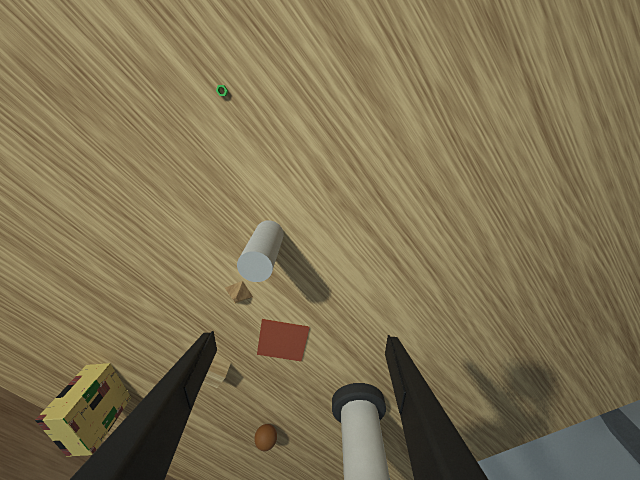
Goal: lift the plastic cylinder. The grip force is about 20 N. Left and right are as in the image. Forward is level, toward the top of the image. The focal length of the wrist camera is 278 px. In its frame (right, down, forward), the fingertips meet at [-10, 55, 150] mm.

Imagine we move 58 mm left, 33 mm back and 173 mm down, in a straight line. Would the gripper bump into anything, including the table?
No

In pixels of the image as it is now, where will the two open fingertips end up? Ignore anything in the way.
[223, 249] and [303, 251]
